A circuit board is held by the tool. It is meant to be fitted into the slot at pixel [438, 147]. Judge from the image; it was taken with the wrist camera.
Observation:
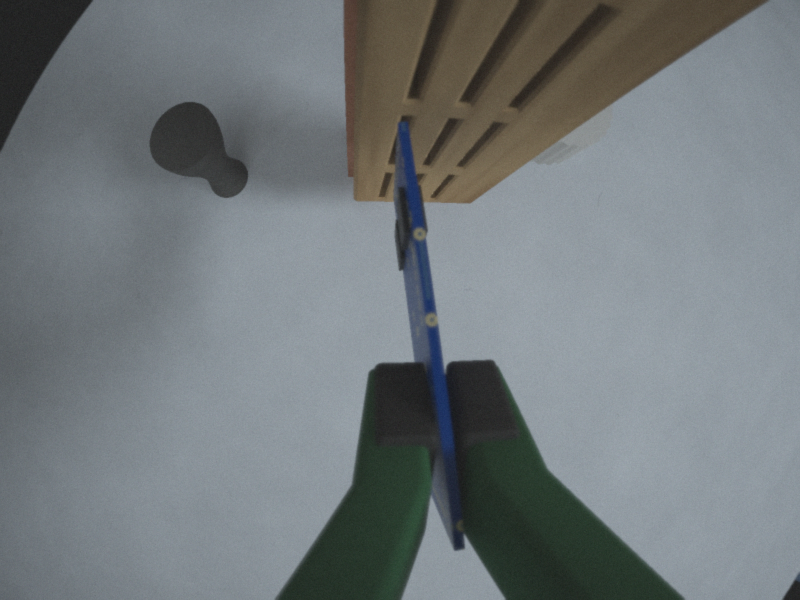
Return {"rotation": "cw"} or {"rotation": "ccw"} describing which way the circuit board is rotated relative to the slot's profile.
{"rotation": "ccw"}
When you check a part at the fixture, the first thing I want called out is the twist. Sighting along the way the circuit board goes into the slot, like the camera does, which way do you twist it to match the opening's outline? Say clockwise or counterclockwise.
clockwise
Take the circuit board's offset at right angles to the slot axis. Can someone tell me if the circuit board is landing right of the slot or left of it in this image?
It's landing left of it.
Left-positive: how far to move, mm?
-7.8 mm
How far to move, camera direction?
5.2 mm away from the camera.
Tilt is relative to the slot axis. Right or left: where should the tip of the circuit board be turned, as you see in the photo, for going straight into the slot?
right
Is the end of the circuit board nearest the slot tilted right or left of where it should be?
left
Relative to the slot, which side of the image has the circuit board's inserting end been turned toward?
Left
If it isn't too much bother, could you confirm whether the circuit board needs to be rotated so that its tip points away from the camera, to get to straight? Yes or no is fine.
No
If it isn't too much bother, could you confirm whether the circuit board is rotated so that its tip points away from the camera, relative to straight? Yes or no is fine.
Yes
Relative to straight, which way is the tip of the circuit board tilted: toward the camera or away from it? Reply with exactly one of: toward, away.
away
